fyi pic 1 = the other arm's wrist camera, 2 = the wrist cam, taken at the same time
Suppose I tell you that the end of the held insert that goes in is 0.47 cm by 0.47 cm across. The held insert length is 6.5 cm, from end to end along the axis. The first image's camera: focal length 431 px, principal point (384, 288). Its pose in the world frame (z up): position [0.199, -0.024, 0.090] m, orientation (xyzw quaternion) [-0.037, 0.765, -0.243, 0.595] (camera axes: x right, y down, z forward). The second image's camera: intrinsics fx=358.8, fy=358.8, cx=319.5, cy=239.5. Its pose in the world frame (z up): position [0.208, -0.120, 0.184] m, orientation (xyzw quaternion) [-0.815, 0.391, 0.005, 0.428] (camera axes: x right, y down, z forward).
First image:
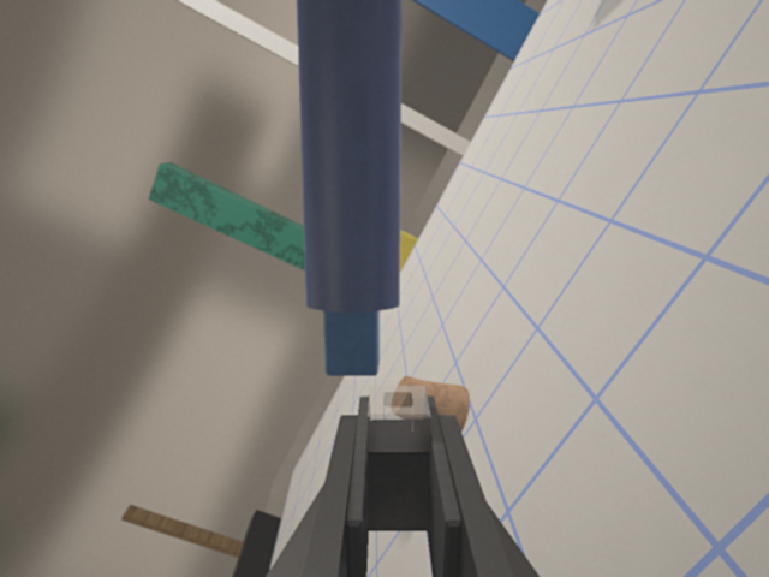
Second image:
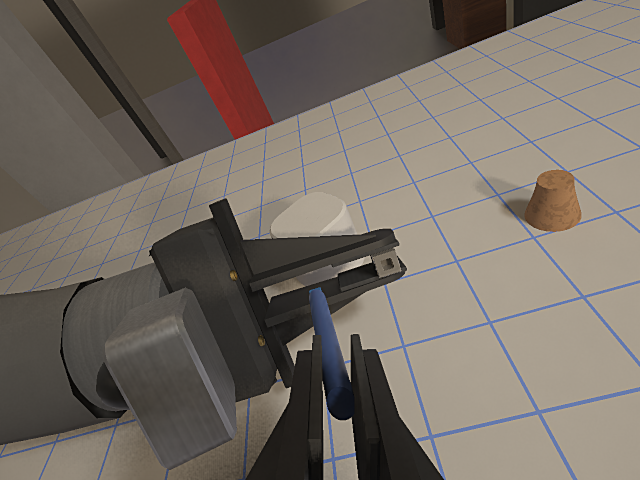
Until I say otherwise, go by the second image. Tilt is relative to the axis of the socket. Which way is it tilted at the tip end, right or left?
left
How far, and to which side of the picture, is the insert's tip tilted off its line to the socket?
6° to the left
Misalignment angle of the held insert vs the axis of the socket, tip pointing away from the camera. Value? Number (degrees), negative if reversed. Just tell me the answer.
0
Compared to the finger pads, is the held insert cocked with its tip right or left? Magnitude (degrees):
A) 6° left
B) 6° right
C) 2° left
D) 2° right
A
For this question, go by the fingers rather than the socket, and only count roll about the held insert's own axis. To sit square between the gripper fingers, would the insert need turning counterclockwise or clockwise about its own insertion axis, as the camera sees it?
Clockwise
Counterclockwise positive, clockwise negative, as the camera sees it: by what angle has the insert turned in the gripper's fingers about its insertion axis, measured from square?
16°
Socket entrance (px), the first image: (398, 399)
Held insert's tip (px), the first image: (353, 367)
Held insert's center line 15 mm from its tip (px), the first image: (351, 199)
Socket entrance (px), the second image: (387, 264)
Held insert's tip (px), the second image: (316, 294)
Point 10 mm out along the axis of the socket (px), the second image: (391, 271)
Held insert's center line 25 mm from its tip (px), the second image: (322, 322)
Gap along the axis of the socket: 21.3 mm
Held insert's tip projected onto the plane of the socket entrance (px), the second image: (317, 275)
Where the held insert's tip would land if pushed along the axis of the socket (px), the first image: (357, 552)
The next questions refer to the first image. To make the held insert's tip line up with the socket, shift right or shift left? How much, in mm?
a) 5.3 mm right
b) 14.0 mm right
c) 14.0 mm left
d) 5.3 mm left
a
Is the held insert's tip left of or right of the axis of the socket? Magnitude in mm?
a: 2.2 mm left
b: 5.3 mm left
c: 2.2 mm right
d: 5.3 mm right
b
